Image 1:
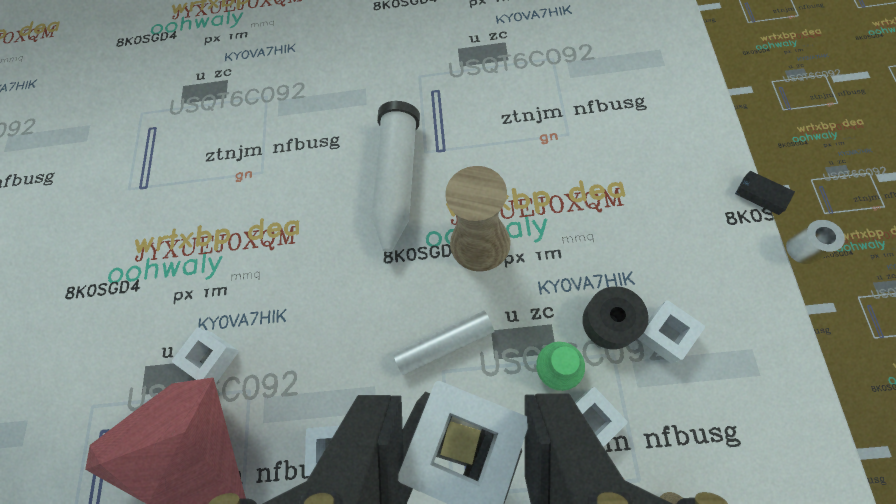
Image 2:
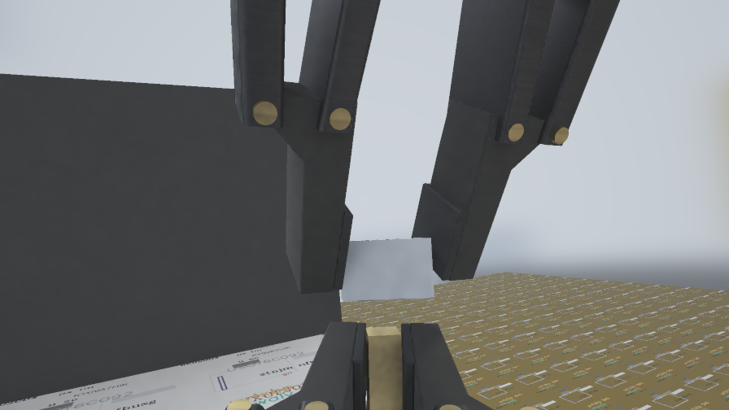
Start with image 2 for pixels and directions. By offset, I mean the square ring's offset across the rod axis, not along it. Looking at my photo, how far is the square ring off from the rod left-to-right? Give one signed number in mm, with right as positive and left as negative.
+1.3 mm

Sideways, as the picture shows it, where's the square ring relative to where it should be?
Too far right

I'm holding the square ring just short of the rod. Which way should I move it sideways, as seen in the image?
Left.

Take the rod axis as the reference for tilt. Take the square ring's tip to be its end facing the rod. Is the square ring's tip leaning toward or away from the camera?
It's leaning toward the camera.
